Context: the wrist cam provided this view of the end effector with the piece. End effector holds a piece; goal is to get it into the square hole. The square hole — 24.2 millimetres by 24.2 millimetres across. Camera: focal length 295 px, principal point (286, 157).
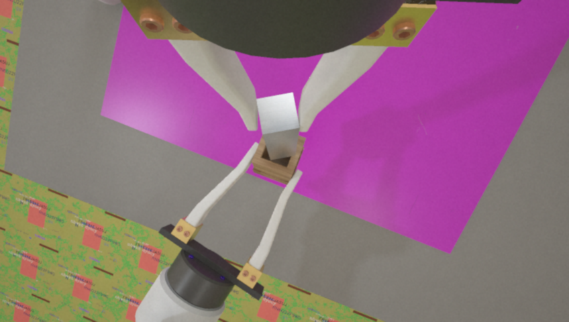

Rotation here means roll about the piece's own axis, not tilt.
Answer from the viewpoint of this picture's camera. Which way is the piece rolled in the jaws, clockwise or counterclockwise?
counterclockwise
